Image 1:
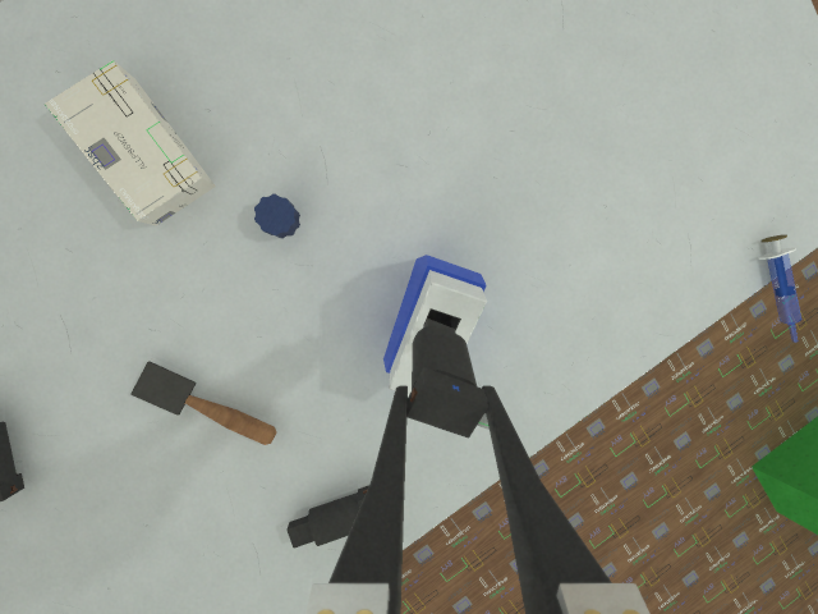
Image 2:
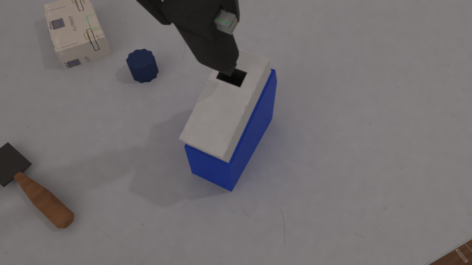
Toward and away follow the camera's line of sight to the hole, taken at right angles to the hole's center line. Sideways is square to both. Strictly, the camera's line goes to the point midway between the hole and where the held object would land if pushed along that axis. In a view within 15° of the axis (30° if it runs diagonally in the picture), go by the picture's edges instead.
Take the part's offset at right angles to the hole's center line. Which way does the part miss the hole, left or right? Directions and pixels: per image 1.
left
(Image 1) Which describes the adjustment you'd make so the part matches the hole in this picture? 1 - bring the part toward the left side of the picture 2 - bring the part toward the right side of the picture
2
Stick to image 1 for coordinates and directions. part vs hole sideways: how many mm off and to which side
3 mm, left
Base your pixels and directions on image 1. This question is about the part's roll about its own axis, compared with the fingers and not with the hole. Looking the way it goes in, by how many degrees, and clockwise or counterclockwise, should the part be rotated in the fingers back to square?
It should be rotated 23° counterclockwise back to square.
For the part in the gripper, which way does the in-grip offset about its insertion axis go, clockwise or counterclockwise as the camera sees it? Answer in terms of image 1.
clockwise
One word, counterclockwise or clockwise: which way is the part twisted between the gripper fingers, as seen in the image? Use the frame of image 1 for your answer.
clockwise
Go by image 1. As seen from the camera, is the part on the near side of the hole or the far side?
near
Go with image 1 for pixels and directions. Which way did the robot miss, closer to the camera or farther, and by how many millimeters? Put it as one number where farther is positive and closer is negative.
-2 mm
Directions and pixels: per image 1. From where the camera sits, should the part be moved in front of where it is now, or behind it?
behind
